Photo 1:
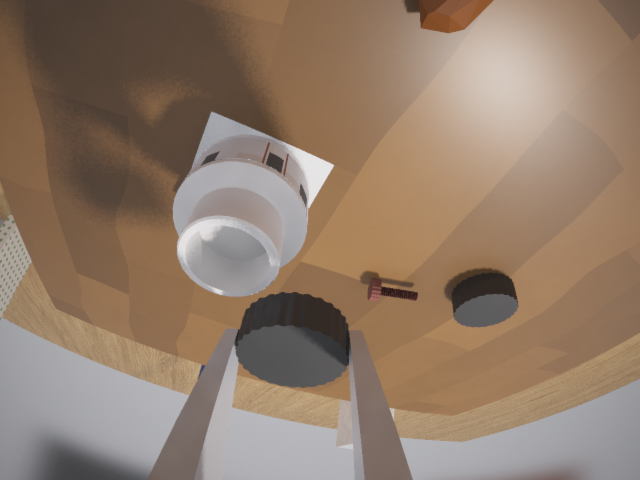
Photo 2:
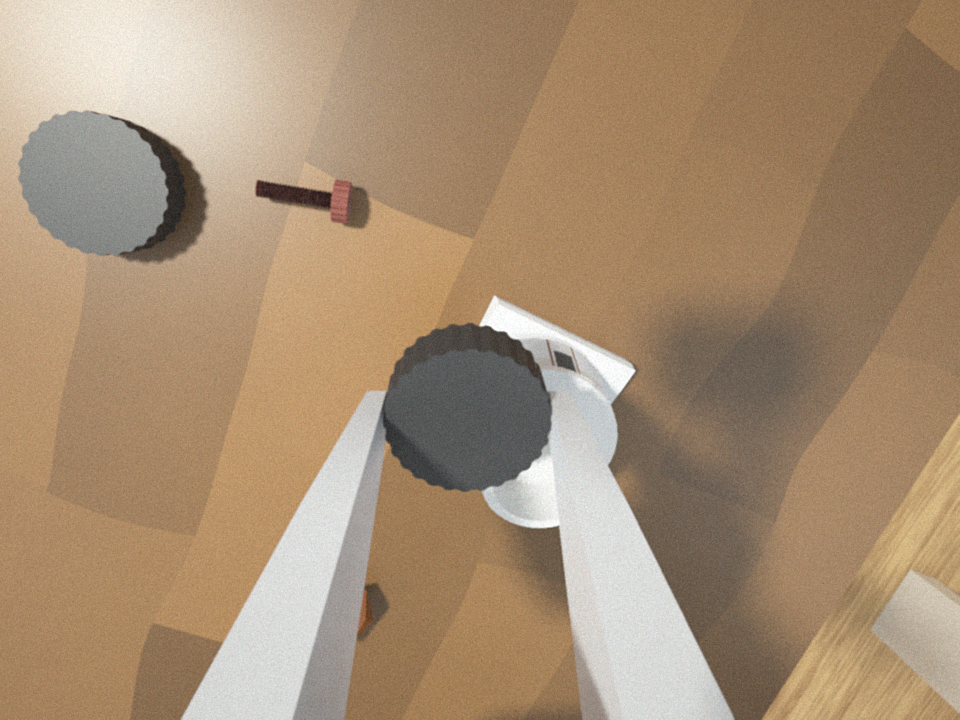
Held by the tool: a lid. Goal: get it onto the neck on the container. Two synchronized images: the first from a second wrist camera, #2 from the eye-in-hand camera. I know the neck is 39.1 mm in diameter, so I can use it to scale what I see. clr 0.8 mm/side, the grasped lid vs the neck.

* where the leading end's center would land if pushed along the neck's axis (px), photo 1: (295, 323)
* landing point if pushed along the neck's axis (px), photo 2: (466, 388)
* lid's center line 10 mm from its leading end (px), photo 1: (292, 348)
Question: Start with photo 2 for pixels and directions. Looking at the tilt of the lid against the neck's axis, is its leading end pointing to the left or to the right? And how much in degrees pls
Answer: left, 3°
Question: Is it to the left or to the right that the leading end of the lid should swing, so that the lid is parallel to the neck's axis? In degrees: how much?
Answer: right, 3°
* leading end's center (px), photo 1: (295, 328)
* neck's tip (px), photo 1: (226, 261)
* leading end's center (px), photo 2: (466, 394)
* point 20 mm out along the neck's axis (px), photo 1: (215, 301)
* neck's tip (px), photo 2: (542, 483)
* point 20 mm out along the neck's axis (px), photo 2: (548, 527)
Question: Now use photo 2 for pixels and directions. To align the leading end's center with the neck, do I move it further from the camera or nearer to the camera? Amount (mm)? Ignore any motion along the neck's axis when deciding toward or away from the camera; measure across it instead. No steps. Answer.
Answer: further, 36.5 mm
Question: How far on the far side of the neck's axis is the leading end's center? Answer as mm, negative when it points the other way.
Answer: -36.5
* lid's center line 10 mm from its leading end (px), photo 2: (467, 413)
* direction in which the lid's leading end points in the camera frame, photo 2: [-0.04, -0.47, 0.88]
